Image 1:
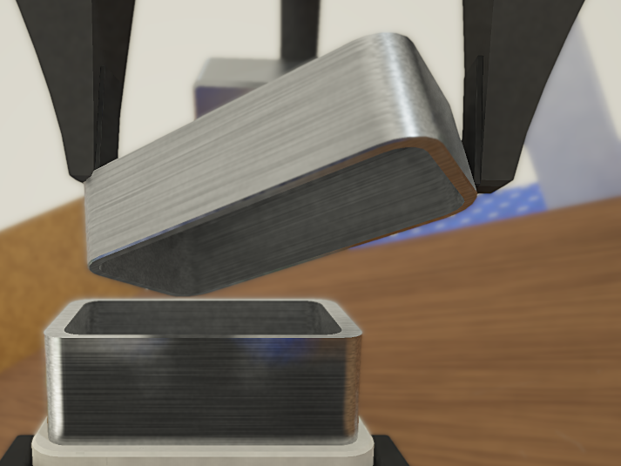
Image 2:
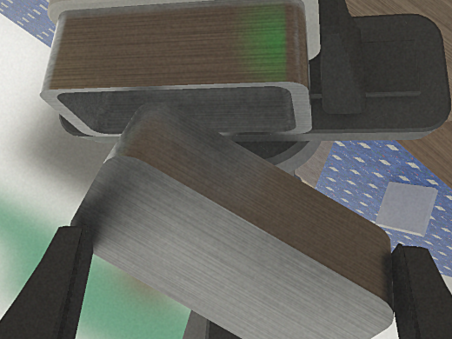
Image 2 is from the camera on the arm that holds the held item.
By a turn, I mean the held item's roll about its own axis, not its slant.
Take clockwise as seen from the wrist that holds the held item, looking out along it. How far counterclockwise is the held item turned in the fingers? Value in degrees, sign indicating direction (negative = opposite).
-25
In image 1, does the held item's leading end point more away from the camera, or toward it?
toward
